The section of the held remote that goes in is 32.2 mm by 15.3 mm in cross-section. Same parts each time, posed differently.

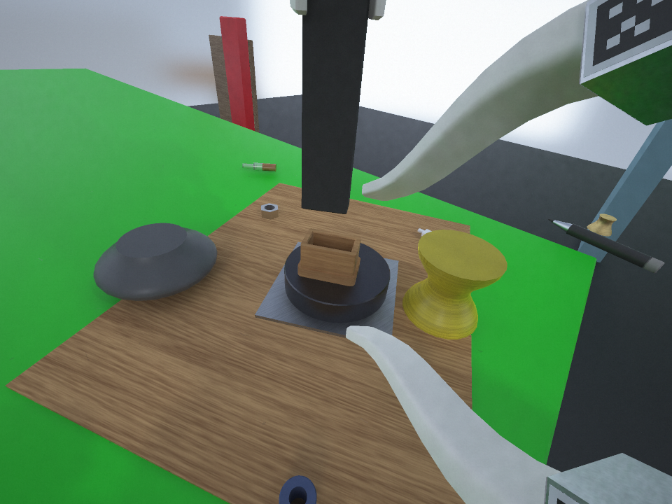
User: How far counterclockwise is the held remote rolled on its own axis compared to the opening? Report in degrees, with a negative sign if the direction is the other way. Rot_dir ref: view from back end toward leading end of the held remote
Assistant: 4

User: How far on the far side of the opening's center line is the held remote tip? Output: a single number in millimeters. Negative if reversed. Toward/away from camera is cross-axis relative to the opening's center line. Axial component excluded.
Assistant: 1.4

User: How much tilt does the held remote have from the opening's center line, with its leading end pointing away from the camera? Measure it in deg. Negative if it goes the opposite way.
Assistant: -1

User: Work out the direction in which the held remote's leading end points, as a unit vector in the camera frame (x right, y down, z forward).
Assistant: [-0.07, 0.82, 0.57]

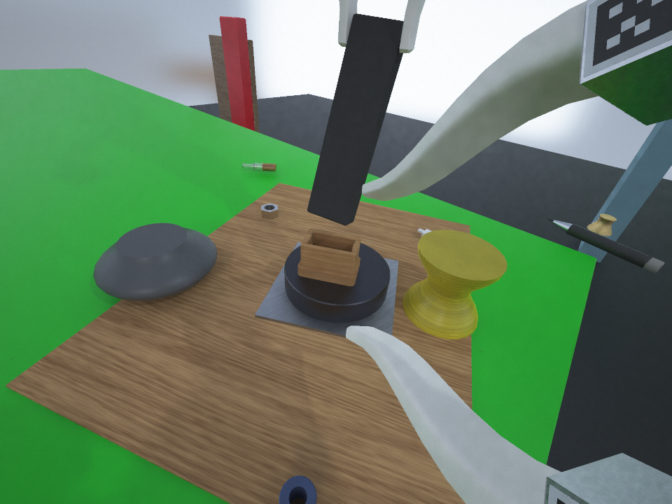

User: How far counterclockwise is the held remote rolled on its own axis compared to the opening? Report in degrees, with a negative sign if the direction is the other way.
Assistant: -12

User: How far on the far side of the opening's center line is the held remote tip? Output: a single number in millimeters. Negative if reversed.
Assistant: 2.0

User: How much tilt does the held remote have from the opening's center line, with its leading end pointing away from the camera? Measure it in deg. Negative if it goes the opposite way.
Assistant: -15

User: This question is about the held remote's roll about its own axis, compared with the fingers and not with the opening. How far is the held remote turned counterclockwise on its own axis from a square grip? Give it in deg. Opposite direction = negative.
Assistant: 0

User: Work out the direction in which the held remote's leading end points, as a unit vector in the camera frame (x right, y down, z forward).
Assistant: [-0.26, 0.90, 0.34]

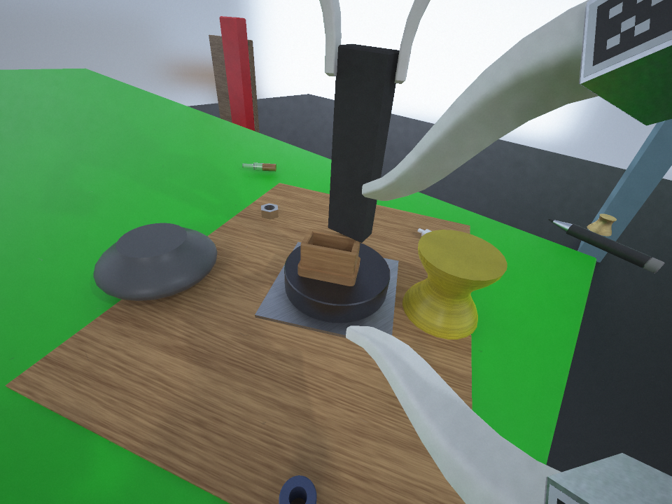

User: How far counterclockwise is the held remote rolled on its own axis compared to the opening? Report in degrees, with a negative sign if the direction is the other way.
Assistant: -22

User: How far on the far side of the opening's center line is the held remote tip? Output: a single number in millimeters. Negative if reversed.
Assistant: 14.6

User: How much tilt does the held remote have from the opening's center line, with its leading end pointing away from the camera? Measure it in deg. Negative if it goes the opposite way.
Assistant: 3

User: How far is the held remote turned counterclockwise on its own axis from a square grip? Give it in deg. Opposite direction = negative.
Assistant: -22

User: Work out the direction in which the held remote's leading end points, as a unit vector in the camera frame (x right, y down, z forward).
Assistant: [-0.06, 0.77, 0.63]
